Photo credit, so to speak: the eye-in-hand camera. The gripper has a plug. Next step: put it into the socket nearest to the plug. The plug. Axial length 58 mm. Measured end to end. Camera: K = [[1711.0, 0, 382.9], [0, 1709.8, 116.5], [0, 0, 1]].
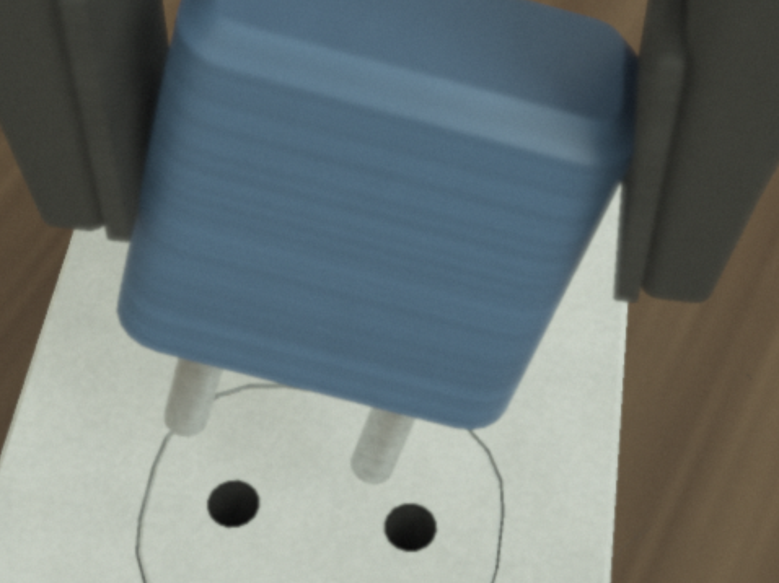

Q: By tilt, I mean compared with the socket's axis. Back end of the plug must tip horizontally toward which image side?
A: Left

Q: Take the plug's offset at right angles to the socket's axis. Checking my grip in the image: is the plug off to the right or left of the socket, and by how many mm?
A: Left, 3.9 mm

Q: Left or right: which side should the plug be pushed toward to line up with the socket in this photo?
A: right

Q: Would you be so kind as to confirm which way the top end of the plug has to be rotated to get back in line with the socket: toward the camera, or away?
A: Toward

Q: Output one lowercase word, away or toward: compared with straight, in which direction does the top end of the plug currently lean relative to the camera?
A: away

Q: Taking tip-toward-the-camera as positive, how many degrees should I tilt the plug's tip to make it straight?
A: -2.9 degrees
